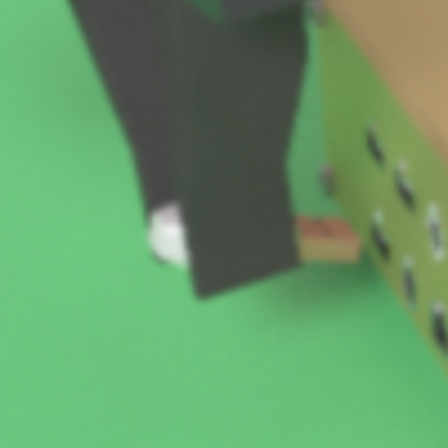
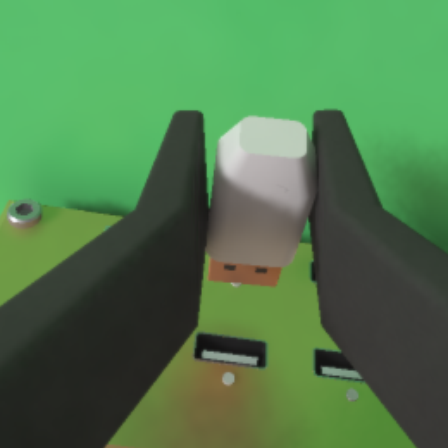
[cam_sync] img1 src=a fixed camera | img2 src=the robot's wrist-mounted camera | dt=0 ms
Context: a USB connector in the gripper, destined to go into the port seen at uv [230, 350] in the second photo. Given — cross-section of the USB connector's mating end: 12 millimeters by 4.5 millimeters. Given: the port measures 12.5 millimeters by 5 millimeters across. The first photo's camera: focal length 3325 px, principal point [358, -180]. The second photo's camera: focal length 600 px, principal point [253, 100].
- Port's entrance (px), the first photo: [404, 190]
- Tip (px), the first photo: [350, 239]
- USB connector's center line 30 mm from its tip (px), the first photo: [197, 235]
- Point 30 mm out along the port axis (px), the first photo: [250, 215]
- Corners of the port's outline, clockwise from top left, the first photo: [395, 165], [413, 191], [414, 216], [396, 190]
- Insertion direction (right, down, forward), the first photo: [0.96, -0.13, 0.23]
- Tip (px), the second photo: [242, 272]
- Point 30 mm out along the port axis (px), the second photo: [258, 233]
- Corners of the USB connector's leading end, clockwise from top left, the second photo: [209, 257], [276, 264], [276, 287], [207, 281]
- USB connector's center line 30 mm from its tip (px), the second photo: [265, 171]
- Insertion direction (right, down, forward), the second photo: [-0.16, 0.81, 0.57]
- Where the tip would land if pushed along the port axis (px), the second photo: [233, 310]
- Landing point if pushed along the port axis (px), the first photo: [407, 230]
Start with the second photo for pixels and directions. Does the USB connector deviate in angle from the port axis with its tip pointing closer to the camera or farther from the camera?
Farther
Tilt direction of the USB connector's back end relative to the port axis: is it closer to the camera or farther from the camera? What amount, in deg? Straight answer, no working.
Closer, 12°
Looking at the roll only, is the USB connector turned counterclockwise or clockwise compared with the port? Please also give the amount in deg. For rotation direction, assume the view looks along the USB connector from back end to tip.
Counterclockwise, 2°
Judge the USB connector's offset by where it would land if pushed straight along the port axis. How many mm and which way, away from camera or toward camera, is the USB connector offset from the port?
8.0 mm away from the camera.
